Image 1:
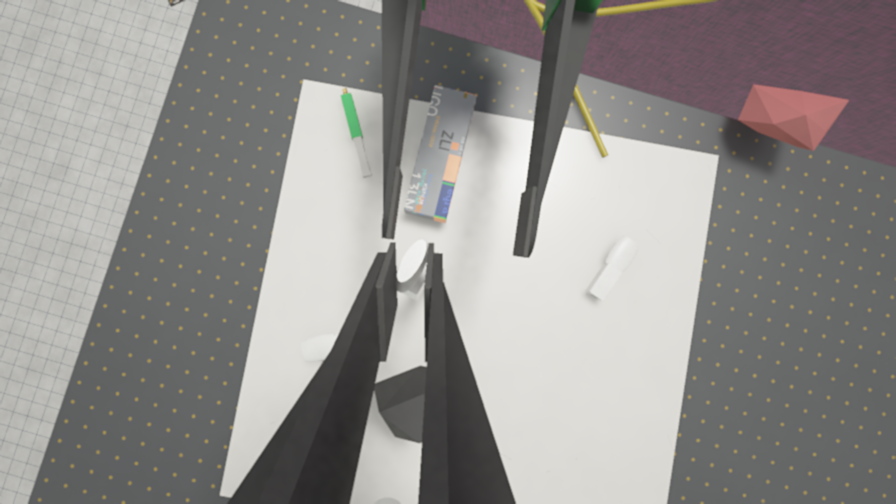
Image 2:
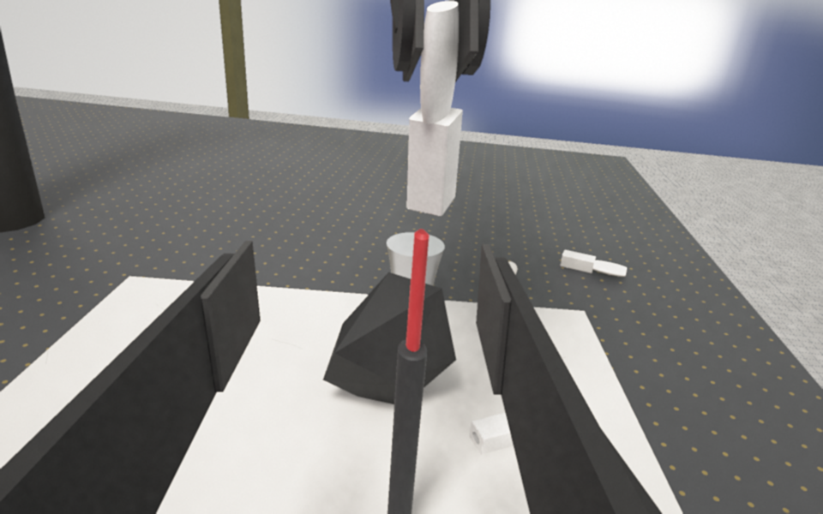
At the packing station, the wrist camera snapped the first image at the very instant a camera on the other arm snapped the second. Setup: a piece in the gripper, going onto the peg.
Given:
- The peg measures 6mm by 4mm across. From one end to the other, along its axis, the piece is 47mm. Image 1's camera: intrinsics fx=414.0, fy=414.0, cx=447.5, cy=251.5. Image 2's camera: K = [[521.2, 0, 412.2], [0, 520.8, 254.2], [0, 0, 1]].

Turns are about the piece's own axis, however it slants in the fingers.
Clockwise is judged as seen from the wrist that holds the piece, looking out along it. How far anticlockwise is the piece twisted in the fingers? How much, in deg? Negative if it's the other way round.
-28

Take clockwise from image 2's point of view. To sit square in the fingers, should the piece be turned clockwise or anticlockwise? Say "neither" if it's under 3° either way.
Anticlockwise

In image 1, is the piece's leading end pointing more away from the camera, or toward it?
Away

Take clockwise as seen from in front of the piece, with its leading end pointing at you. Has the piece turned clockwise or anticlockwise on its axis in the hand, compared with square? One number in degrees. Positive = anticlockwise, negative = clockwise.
28
